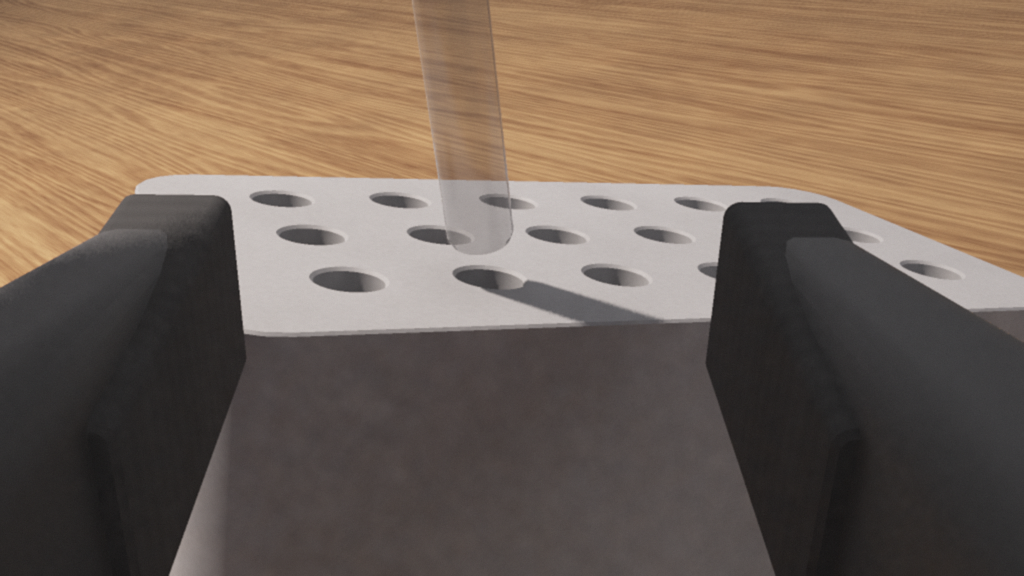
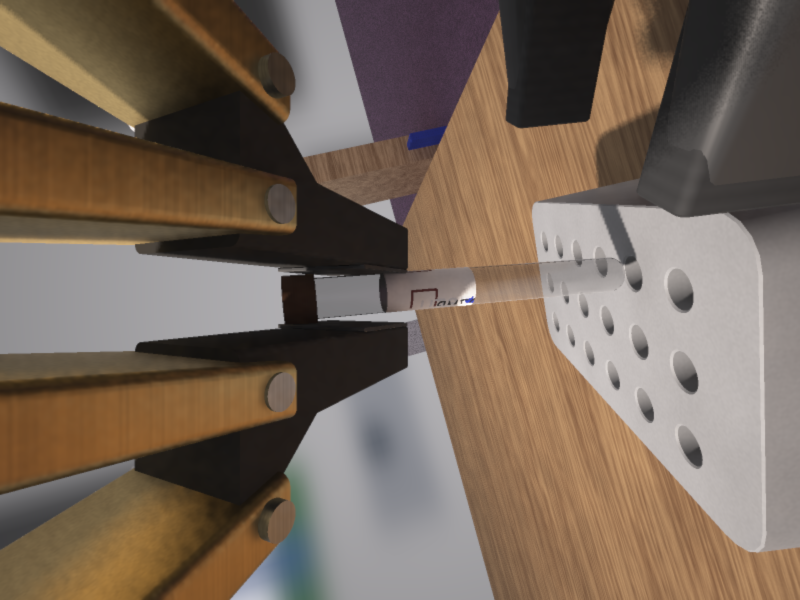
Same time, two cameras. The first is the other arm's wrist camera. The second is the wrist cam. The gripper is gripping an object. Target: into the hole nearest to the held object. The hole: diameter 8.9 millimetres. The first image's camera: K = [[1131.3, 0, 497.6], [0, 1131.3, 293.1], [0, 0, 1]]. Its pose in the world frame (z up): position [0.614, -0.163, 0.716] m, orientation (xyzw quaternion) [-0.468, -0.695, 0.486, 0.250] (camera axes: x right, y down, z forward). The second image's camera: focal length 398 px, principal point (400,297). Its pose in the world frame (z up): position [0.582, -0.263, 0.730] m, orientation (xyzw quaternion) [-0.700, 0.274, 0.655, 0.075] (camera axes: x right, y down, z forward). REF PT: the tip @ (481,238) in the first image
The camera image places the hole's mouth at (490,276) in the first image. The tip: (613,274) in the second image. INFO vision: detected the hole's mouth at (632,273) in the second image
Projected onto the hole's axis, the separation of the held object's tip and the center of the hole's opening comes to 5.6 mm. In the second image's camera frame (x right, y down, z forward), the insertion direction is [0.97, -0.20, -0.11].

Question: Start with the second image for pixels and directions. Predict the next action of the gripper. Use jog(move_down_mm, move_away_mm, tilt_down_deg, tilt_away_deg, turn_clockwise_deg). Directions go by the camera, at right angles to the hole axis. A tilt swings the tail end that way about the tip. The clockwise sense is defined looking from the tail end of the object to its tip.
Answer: jog(0.7, 2.8, 6, 20, 0)

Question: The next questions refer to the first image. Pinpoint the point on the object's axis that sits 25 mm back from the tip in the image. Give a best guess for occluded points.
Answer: (456,51)

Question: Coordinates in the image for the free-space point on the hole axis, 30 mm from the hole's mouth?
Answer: (518,39)

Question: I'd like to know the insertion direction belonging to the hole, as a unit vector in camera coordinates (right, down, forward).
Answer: [-0.12, 0.94, 0.32]

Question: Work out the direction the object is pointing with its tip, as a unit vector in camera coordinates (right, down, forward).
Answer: [0.10, 0.81, 0.58]

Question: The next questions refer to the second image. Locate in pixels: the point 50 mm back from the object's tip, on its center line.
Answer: (418,290)

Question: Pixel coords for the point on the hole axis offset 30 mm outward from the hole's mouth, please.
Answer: (512,297)

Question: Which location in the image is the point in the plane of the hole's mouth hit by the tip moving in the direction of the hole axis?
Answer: (636,269)

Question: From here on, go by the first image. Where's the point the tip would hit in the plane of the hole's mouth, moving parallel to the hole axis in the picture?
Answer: (476,281)
